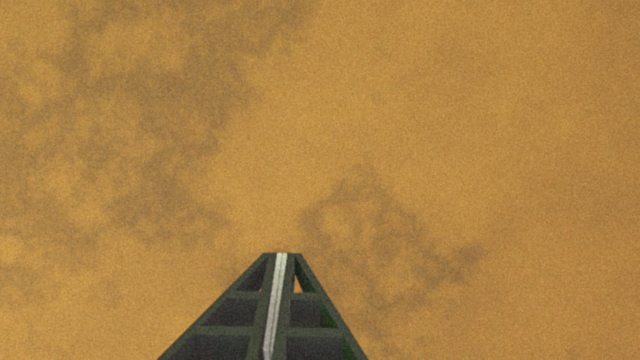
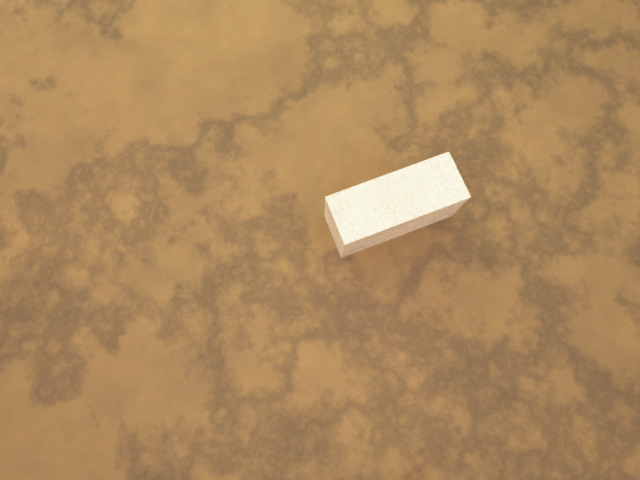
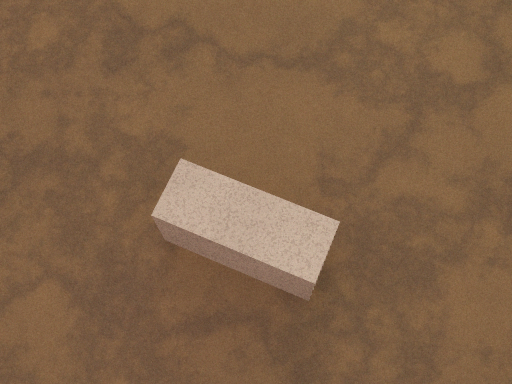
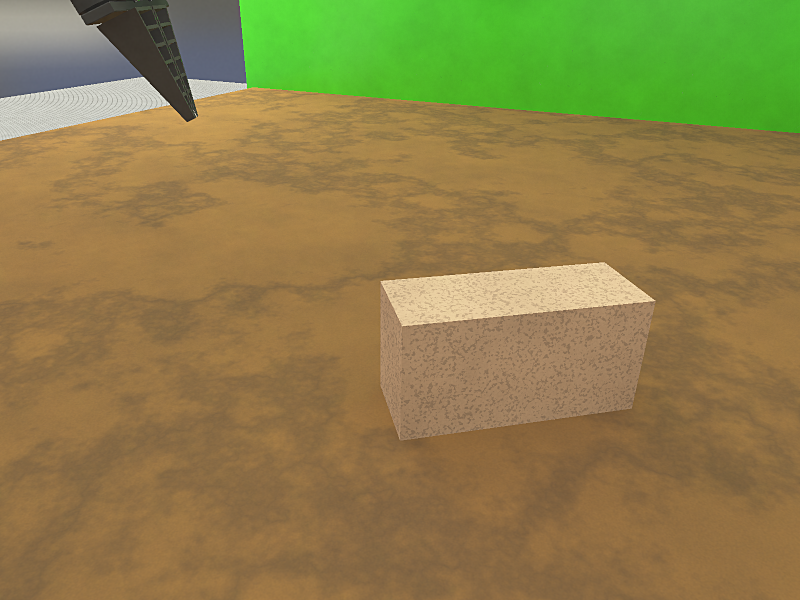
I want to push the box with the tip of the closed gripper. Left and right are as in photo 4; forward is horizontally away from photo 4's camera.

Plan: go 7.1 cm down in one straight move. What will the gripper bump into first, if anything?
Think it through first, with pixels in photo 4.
Path of the gripper's tip: [192, 119] to [204, 211]
Height above the table: 5.6 cm to -1.6 cm
After 5.5 cm, a finger hits the table at [197, 194].
Answer: The table
